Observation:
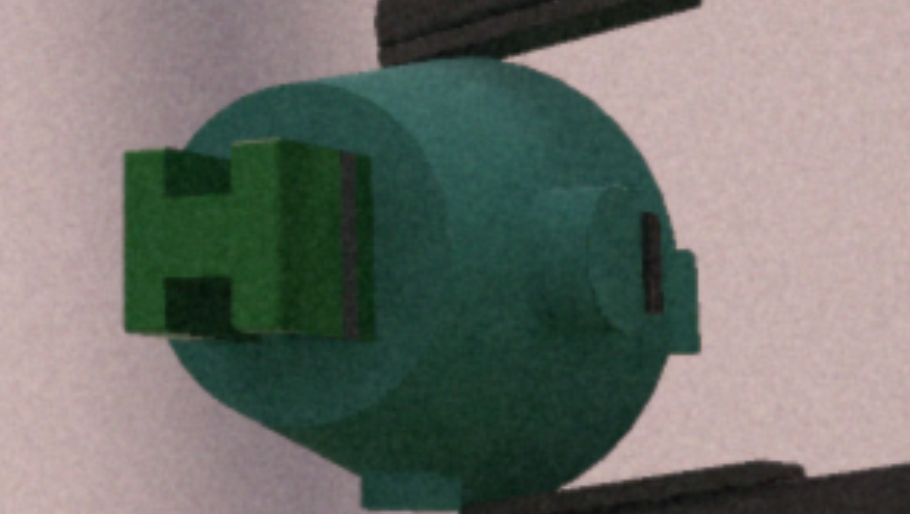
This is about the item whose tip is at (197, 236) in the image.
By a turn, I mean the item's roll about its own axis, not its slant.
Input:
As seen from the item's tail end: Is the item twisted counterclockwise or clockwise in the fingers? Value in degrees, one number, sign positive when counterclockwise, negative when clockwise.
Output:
9
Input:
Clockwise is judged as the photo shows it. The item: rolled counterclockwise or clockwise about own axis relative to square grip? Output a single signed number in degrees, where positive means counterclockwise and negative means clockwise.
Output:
-9
